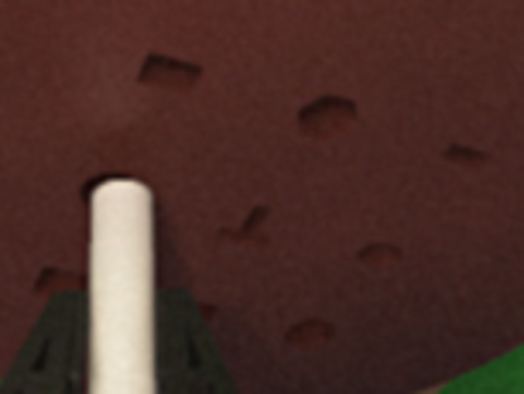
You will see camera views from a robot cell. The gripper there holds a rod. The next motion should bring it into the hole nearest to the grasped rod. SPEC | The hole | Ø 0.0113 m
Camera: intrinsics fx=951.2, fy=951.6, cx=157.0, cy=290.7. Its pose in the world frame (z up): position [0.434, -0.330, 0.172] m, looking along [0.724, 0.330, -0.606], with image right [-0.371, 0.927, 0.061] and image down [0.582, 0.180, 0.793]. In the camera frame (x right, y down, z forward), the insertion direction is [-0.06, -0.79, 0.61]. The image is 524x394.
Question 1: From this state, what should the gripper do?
Swing the rod's rear end 2° to the right and 5° toward the viewer, pivoting on its tip. Shift the rod 2.4 mm to the left and 5.6 mm away from the viewer. Then slide it straight in.
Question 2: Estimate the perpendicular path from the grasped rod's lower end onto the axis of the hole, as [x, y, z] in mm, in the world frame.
[6.1, -0.2, 0.0]
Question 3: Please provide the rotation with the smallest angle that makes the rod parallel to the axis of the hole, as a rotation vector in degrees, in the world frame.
[-1, -5, 0]
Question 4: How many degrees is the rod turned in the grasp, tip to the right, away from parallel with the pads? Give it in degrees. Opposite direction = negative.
0
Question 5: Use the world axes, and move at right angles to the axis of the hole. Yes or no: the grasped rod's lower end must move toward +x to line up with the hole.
yes
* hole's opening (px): [109, 193]
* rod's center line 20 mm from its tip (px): [122, 292]
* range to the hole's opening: 18.3 cm
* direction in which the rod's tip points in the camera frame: [-0.02, -0.84, 0.54]
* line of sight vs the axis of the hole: 47°
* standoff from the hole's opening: 7.0 mm
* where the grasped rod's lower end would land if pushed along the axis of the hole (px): [120, 172]
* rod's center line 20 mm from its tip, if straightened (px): [127, 287]
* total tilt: 5°
